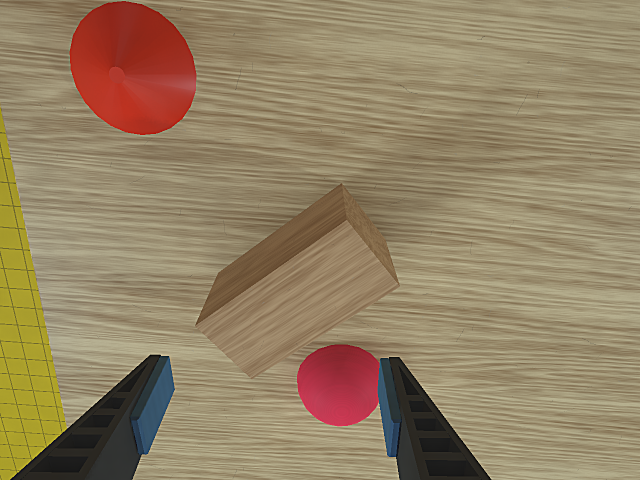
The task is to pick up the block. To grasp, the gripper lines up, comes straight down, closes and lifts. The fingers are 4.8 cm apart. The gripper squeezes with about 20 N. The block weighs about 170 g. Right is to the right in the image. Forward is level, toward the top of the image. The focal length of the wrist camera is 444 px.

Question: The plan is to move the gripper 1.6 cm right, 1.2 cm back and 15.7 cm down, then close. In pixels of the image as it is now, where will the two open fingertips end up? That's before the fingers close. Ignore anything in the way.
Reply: (289, 198) and (373, 199)

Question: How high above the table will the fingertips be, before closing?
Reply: 2.1 cm

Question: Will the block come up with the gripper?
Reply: No
